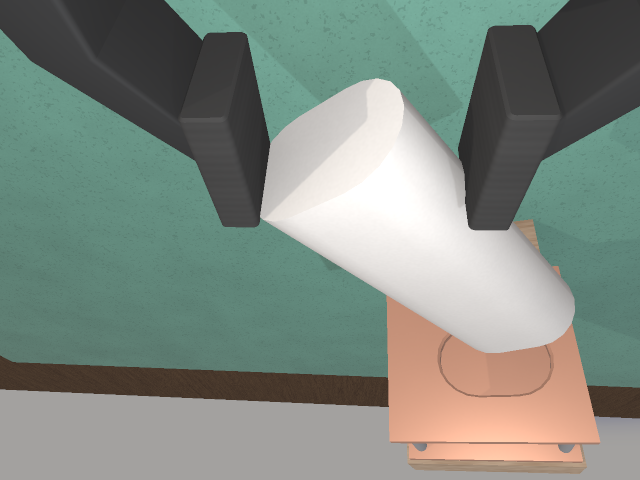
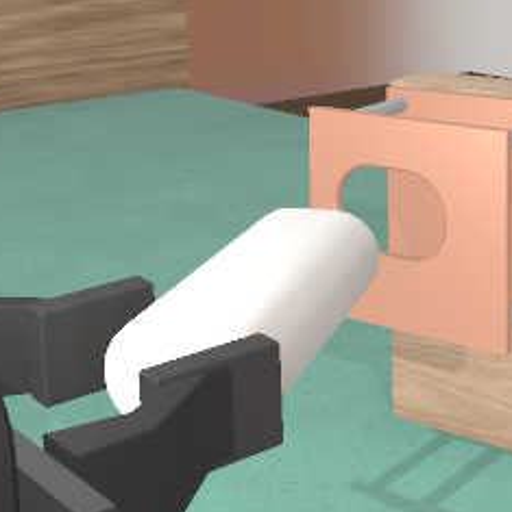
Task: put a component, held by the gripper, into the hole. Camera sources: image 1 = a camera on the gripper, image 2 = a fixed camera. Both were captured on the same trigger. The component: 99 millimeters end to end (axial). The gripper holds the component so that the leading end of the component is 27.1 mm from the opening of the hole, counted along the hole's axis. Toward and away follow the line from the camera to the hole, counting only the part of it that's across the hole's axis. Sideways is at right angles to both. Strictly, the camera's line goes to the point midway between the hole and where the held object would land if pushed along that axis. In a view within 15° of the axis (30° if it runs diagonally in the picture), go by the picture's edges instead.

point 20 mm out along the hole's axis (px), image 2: (349, 229)
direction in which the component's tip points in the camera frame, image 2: [0.27, -0.11, 0.96]
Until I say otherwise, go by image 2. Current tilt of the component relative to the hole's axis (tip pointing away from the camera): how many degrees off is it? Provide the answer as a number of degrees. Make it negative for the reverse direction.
+20
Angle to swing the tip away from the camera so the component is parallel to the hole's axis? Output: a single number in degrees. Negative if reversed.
-20
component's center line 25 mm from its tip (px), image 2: (288, 278)
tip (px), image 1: (511, 311)
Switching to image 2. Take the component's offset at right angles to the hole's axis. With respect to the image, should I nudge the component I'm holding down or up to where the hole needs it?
up
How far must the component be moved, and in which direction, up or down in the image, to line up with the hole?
3 mm up
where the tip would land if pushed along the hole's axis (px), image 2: (367, 230)
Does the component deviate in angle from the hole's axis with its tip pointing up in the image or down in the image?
up
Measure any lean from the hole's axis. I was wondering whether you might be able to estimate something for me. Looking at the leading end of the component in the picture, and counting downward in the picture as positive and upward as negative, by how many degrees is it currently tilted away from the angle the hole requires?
-8°
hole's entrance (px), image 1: (493, 357)
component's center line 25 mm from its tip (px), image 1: (480, 284)
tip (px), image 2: (314, 253)
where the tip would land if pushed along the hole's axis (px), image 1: (511, 339)
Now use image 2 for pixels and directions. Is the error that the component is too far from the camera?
Yes
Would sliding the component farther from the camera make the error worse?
Yes
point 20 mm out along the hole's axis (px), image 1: (491, 339)
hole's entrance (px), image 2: (387, 213)
